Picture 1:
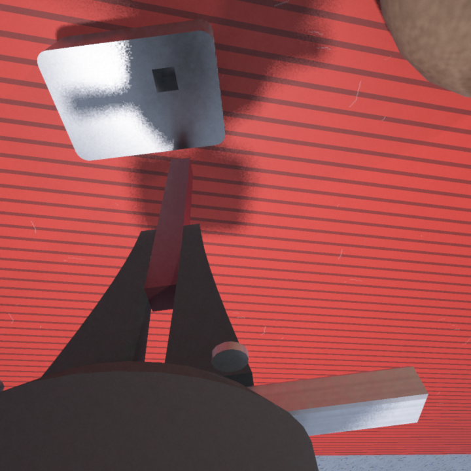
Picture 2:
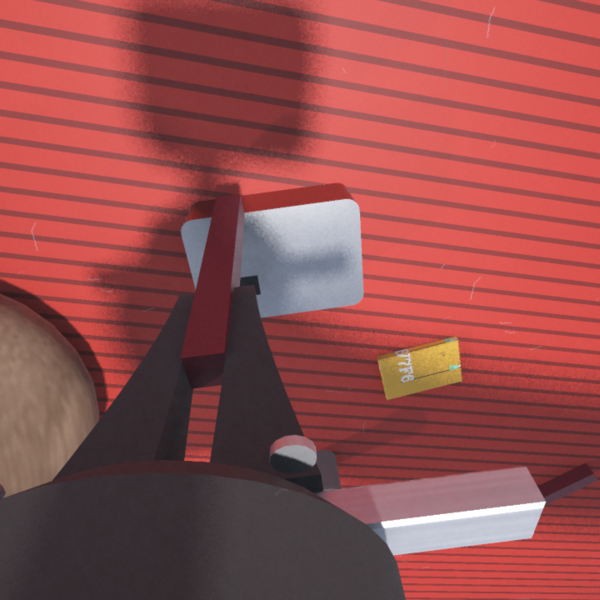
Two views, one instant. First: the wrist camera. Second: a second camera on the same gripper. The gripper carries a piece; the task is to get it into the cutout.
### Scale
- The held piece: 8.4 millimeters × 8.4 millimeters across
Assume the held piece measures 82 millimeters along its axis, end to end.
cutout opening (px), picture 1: [165, 79]
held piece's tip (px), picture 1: [182, 167]
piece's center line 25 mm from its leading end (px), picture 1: [178, 193]
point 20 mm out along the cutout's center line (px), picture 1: [160, 97]
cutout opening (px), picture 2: [248, 286]
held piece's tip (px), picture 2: [230, 207]
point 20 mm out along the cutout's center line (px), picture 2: [247, 311]
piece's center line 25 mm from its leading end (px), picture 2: [225, 240]
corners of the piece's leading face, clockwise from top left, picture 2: [216, 197], [240, 194], [244, 216], [221, 219]
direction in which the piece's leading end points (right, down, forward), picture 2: [-0.07, -0.57, 0.82]
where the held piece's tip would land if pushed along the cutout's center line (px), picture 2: [231, 200]
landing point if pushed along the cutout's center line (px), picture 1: [182, 159]
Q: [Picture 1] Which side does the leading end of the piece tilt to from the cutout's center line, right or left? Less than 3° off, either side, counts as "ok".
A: ok
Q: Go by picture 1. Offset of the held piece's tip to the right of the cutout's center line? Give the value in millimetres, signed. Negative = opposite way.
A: 12.6
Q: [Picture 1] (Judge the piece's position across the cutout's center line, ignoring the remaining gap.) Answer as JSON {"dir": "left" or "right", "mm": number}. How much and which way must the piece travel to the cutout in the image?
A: {"dir": "left", "mm": 12.6}
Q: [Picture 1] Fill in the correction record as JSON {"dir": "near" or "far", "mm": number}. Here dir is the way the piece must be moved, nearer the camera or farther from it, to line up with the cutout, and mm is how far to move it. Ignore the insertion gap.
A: {"dir": "near", "mm": 32.8}
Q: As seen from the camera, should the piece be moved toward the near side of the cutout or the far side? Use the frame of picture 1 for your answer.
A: near
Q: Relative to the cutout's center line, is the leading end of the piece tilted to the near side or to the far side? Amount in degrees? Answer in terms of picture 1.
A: 6° to the far side
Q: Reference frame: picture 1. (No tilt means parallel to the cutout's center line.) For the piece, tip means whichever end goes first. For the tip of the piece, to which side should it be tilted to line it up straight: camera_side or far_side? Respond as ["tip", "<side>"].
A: ["tip", "camera_side"]
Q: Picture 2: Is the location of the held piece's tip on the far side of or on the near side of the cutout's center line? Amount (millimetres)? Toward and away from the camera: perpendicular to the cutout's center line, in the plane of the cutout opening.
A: 33.8 mm to the near side
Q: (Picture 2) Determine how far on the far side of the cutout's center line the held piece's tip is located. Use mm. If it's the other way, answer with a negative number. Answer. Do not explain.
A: -33.8
